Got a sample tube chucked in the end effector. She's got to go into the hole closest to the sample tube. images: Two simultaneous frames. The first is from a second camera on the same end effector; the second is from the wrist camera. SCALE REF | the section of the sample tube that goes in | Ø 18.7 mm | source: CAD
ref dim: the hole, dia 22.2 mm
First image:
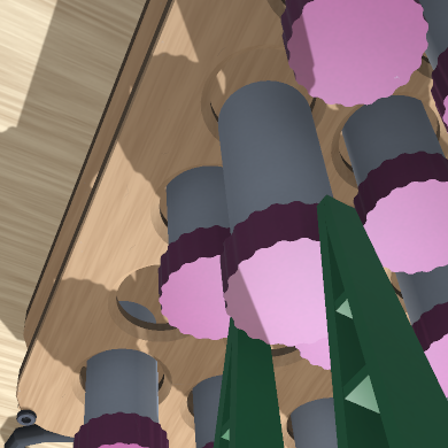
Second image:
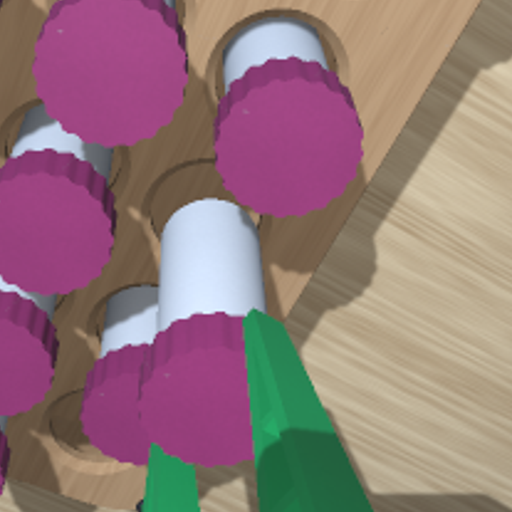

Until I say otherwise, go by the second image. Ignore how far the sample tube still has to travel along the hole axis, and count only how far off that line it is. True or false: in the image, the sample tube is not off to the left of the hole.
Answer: True
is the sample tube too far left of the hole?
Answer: no
